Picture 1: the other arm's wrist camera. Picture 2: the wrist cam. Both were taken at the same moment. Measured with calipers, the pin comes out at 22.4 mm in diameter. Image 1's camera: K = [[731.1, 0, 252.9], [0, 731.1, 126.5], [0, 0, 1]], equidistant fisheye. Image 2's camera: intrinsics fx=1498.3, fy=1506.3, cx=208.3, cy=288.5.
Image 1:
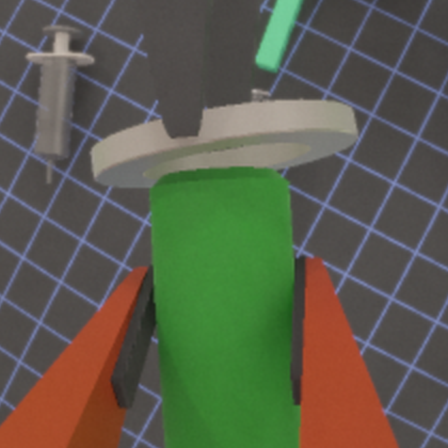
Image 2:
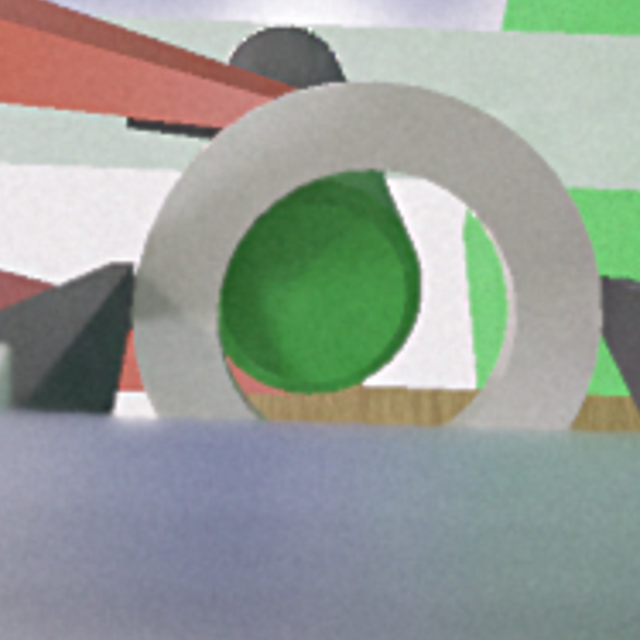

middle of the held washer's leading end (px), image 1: [227, 162]
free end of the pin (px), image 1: [218, 174]
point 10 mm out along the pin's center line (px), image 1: [215, 113]
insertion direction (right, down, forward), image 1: [0.06, 0.98, -0.18]
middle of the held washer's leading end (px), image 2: [362, 310]
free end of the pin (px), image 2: [312, 294]
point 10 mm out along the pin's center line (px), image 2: [316, 323]
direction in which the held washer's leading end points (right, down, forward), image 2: [0.02, -0.17, 0.99]
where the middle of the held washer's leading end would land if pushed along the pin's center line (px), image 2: [360, 303]
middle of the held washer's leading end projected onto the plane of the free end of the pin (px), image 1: [227, 177]
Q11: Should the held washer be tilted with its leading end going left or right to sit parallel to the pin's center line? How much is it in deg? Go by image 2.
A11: right, 1.5 degrees
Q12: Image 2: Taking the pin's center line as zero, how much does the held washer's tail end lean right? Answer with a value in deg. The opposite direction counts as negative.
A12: 1.5
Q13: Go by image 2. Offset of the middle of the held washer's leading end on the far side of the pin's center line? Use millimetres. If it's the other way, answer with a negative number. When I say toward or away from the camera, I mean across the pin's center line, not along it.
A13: 1.9
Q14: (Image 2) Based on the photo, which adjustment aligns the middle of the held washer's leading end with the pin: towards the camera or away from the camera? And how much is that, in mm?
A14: towards, 1.9 mm
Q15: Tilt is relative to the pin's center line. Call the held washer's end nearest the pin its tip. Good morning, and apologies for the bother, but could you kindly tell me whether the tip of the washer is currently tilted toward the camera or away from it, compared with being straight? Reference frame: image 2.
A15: Away
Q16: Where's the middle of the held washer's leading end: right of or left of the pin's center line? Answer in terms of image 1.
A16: right
